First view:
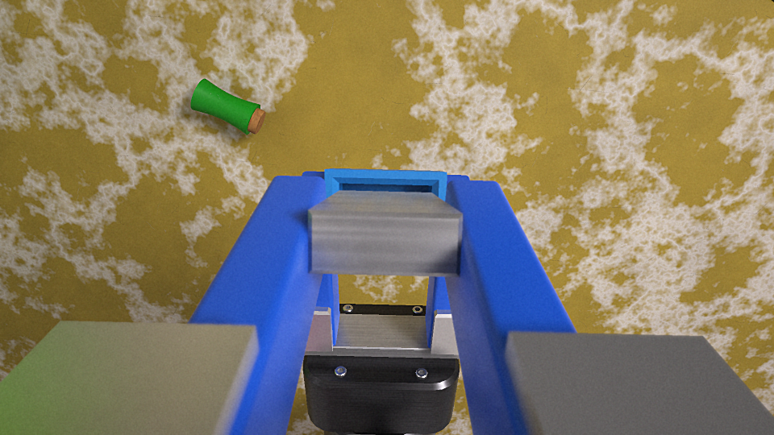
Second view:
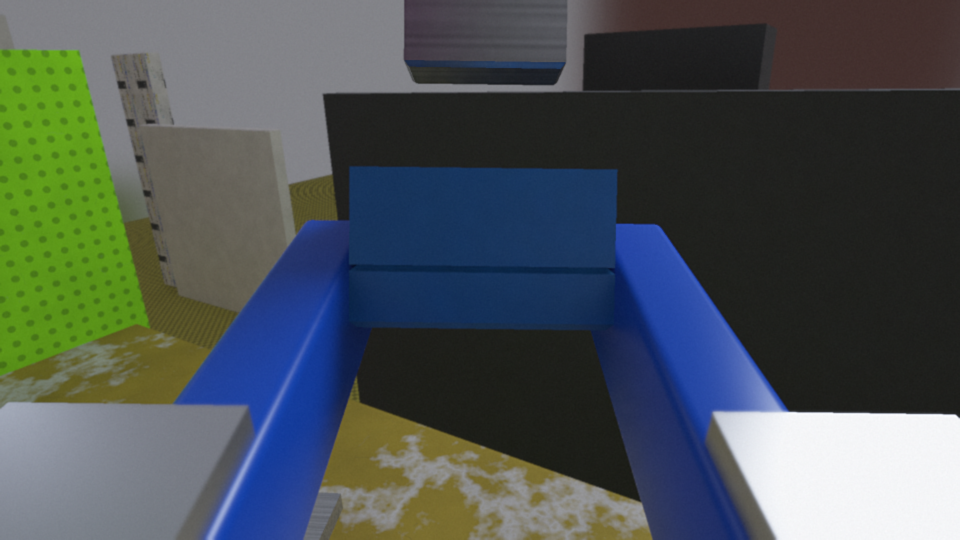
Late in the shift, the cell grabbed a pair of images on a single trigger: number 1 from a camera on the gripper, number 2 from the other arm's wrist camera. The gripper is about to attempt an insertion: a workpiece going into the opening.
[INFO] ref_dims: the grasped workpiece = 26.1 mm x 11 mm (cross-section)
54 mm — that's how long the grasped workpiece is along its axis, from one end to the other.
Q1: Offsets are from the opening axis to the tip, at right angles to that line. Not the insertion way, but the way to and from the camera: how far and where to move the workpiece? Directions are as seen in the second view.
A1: 1.2 mm closer to the camera
